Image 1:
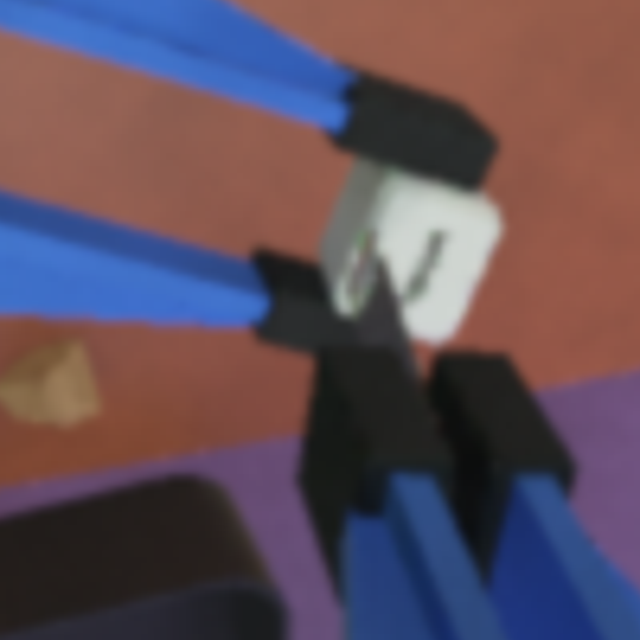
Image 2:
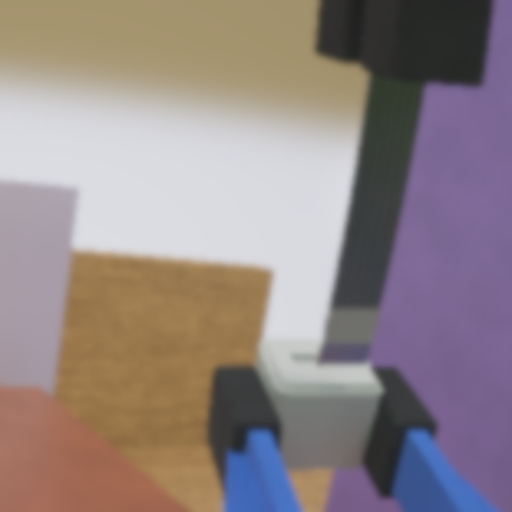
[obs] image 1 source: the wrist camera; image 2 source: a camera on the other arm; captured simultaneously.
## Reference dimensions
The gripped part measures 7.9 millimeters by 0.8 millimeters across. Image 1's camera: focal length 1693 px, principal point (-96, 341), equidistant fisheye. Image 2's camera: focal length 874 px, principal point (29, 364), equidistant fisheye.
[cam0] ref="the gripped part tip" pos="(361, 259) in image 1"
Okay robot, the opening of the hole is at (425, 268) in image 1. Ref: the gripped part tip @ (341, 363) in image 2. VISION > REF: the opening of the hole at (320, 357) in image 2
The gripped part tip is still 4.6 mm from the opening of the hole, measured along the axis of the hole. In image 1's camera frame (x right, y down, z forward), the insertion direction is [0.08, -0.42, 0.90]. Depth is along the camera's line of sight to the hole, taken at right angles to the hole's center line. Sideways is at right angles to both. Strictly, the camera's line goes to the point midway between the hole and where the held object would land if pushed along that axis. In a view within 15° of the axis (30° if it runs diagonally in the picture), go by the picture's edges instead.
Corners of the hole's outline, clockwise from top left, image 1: (432, 230), (449, 236), (418, 305), (402, 299)
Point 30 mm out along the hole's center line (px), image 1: (485, 381)
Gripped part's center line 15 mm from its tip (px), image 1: (375, 307)
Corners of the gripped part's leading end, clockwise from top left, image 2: (316, 362), (364, 361), (366, 365), (317, 365)
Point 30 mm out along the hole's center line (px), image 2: (351, 180)
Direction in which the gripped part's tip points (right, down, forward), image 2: [0.02, 0.80, 0.61]
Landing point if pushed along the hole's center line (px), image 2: (335, 389)
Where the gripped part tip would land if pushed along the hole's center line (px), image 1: (354, 244)
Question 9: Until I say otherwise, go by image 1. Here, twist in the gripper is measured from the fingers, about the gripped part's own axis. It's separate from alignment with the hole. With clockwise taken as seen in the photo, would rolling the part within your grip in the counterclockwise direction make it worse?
No
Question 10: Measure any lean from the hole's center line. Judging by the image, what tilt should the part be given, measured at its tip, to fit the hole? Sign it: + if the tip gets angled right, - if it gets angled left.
-2.6°
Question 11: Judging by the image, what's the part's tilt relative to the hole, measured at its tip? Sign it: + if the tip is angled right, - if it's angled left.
2.6°
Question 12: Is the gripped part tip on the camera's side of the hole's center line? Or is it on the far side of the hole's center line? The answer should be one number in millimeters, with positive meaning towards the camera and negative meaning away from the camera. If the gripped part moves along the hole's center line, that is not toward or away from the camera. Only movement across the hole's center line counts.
6.7
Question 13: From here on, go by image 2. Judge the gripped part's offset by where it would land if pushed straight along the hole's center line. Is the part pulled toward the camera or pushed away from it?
pulled
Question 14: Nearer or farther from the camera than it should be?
nearer
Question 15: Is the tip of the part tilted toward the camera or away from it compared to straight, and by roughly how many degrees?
Away from the camera, 5.2°
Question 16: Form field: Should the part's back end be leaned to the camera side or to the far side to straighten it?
The back end should be leaned 5.2° to the far side.
